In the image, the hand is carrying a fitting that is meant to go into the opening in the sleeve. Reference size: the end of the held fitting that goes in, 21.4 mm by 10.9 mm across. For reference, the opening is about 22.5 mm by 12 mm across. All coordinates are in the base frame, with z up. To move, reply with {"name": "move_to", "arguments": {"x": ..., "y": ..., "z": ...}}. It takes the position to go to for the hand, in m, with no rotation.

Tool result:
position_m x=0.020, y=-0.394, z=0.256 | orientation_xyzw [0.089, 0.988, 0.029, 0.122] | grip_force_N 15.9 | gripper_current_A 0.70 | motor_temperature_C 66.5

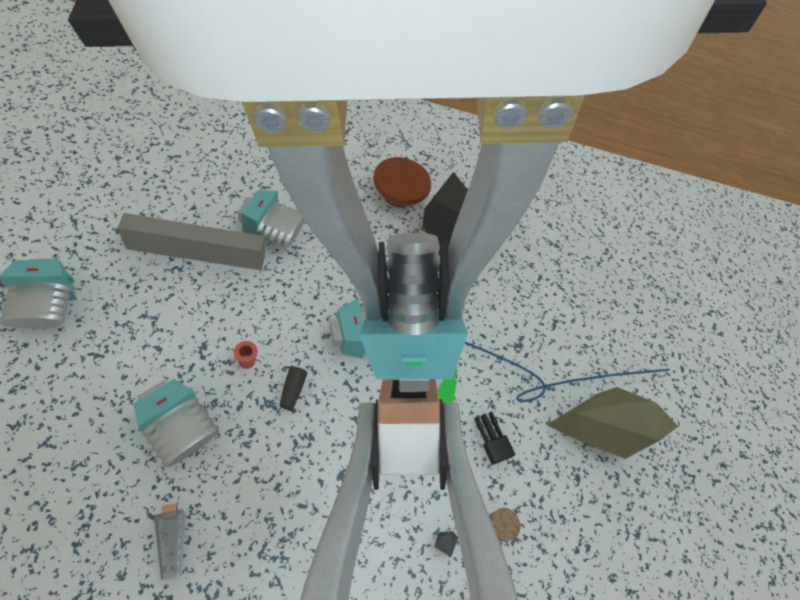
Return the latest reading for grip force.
15.9 N
